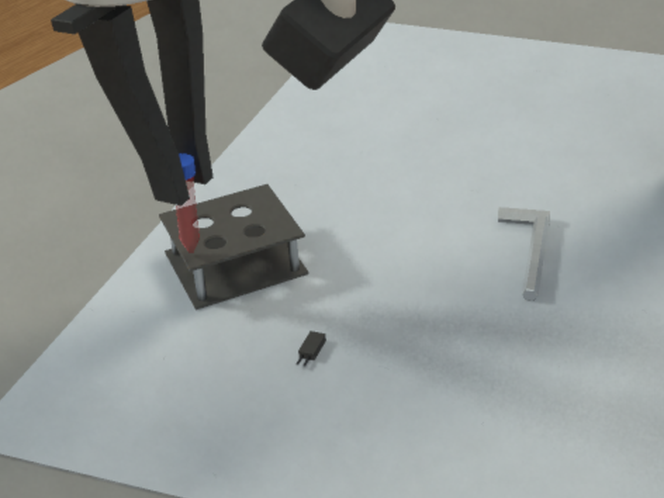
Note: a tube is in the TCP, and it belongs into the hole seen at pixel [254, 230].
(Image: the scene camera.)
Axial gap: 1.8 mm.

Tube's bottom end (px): (191, 252)
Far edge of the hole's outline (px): (253, 224)
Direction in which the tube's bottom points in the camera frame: [-0.02, 0.86, 0.51]
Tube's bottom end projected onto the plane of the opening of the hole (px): (191, 255)
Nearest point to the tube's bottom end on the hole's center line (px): (254, 227)

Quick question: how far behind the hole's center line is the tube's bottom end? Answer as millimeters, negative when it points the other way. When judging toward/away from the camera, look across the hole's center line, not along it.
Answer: -13.5

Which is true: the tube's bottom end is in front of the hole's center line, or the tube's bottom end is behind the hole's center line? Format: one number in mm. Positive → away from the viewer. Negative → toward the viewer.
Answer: -13.5

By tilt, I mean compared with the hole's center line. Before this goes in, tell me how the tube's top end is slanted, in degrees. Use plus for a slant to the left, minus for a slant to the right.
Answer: -2°

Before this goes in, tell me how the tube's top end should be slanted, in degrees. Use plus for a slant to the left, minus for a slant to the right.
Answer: +2°
